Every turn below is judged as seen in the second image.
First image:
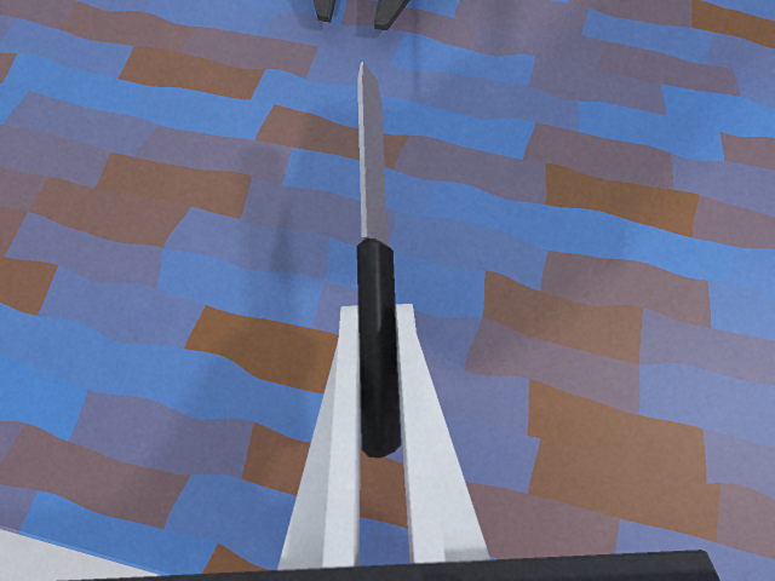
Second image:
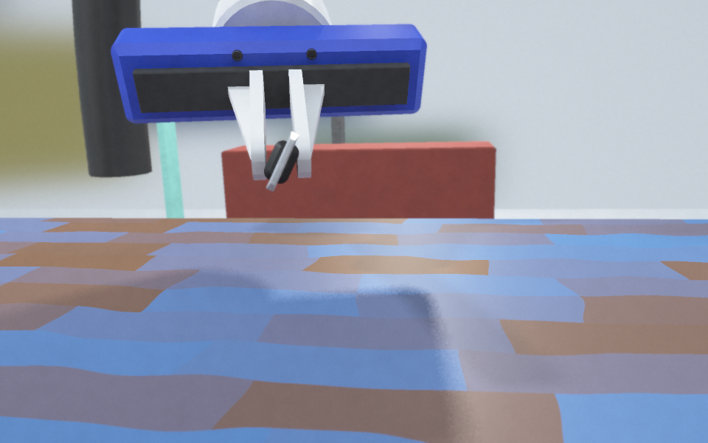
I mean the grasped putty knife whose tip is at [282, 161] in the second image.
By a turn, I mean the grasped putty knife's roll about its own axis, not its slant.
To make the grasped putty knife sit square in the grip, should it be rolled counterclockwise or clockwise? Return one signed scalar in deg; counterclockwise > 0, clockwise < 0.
27.6
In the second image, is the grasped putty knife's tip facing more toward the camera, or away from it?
toward
